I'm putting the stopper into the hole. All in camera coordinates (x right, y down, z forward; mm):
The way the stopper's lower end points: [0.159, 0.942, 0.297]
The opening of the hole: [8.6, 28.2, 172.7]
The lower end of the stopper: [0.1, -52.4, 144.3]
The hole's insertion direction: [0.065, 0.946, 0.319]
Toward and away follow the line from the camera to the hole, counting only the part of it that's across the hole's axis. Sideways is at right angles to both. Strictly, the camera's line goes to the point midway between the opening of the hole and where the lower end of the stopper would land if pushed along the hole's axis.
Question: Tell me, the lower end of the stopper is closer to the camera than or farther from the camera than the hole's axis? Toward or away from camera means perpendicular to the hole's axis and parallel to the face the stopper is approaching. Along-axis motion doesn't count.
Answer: Closer
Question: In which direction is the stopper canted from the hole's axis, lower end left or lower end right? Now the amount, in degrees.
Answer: Right, 5°
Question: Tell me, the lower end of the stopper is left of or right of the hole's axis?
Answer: Left
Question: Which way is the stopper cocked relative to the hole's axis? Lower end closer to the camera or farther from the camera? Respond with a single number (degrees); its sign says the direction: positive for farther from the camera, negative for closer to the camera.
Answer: -1
